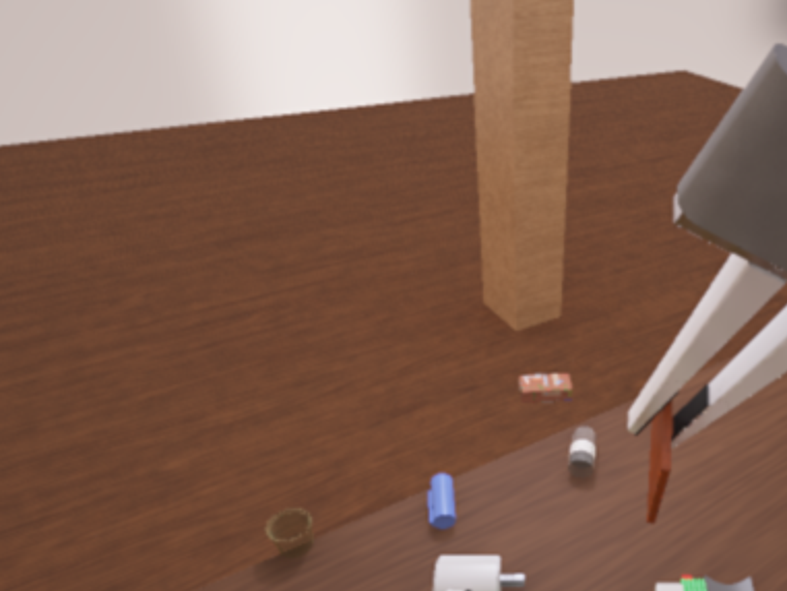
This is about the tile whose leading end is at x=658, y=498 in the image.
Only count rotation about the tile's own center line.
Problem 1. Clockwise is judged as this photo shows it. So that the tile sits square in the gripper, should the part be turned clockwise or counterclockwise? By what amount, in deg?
23° clockwise
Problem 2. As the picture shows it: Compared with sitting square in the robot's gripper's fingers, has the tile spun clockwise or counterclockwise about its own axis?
Counterclockwise
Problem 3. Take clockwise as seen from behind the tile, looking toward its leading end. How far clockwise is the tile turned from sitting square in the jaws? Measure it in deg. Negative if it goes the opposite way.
+23
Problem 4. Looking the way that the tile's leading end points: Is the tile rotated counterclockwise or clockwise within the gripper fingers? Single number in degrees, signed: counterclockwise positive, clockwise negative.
-23
